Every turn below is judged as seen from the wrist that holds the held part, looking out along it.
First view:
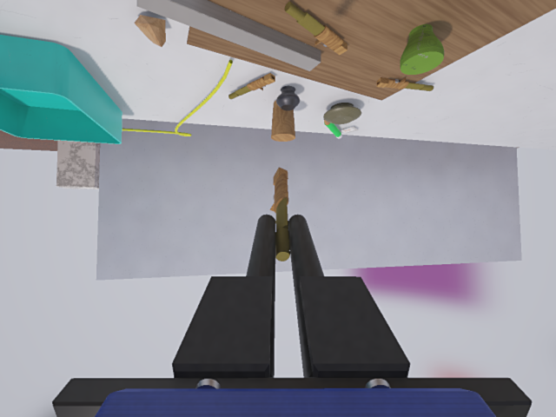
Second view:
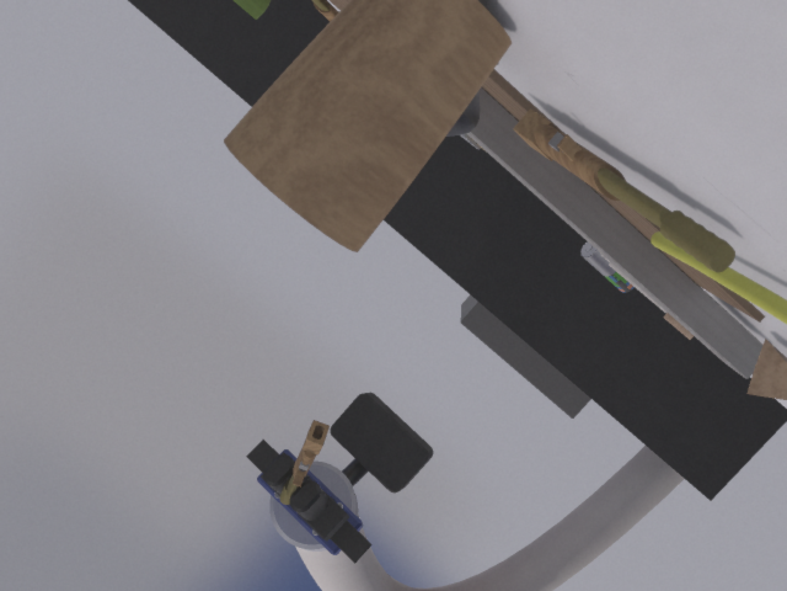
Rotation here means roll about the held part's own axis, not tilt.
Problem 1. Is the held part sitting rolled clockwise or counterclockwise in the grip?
Clockwise
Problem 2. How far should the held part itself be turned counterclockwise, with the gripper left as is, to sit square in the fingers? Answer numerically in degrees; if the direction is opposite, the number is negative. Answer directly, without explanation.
25.8
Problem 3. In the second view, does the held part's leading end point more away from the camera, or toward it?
Toward
